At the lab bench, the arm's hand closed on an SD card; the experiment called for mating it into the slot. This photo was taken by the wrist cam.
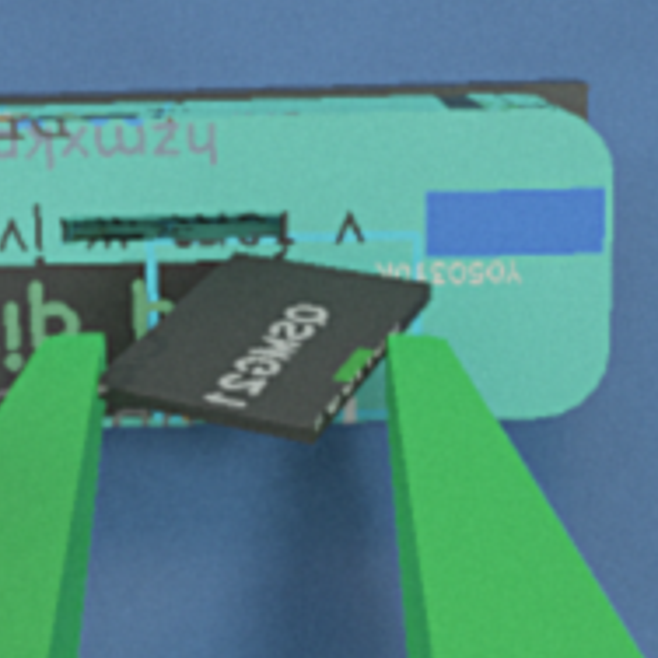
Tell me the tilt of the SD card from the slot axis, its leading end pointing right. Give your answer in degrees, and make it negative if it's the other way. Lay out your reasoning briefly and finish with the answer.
Leading end at (332, 273)
30 mm back along its center line: (208, 403)
If it were straight, that would be at (340, 330)
The difference has a component of 132.2 px left
At about 10.46 px/mm, that's 132.2 / 10.46 = 12.6 mm
Its tail end leans asin(12.6 / 30) = 25° that way, so its leading end points right
Answer: 25

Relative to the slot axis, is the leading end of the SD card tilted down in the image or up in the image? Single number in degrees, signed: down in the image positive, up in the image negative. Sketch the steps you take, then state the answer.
Leading end at (332, 273)
30 mm back along its center line: (208, 403)
If it were straight, that would be at (340, 330)
The difference has a component of 82.9 px down in the image
At about 10.17 px/mm, that's 82.9 / 10.17 = 8.2 mm
Its tail end leans asin(8.2 / 30) = 16° that way, so its leading end points up in the image
Answer: -16

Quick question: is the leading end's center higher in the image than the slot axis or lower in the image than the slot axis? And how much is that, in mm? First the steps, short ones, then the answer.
Leading end at (332, 273), slot at (172, 229)
Gap along the axis ≈ 5.3 mm
Pushed straight in, it lands at (331, 265)
Its miss has a component of 35.3 px down in the image
Scale that way ≈ 8.64 px/mm
Offset = 35.3 / 8.64 = 4.1 mm
Answer: 4.1 mm lower

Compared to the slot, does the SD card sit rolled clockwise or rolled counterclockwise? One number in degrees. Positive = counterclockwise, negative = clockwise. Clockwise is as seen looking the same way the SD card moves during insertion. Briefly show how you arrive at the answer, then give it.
Across its leading end, its midline runs from (236, 258) to (433, 289)
Matched to the slot, that would run from (236, 261) to (433, 286)
So it's rolled about 2° clockwise
Answer: -2
